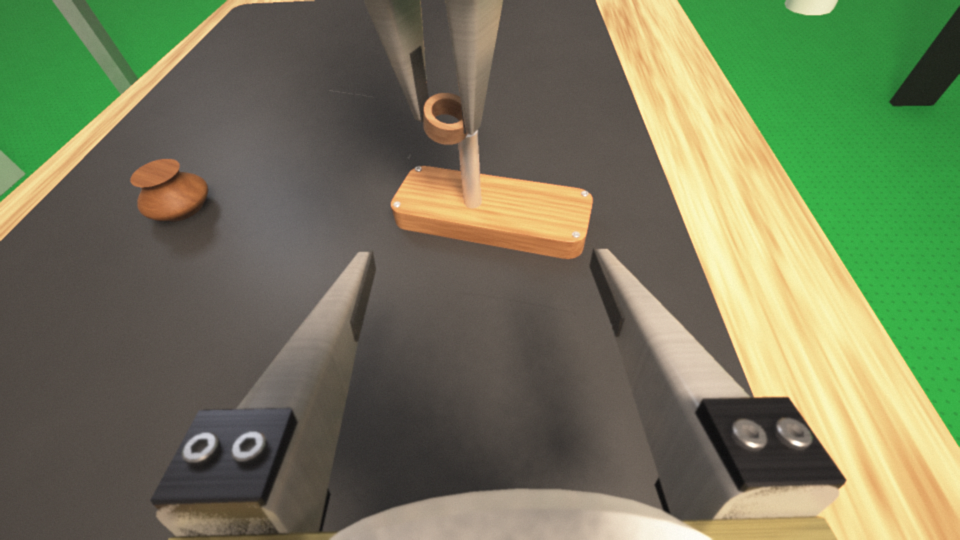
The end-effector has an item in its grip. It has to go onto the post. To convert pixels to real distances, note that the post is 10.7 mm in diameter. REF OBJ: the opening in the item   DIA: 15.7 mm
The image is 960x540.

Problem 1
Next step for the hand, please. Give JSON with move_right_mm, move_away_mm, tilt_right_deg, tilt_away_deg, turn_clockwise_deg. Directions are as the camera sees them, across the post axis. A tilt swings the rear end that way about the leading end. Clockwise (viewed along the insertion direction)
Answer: {"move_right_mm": 10.4, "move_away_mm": 6.7, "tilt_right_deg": -10, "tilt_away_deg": 17, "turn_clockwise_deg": 0}
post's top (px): [467, 131]
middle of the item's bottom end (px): [446, 126]
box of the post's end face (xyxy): [457, 125, 477, 137]
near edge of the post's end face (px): [467, 137]
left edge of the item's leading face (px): [423, 126]
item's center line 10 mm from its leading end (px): [447, 112]
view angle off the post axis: 58°
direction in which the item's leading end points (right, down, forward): [-0.15, 0.39, 0.91]
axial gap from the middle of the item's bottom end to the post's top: 7.9 mm
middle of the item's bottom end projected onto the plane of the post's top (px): [447, 140]
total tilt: 20°
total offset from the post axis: 12.4 mm
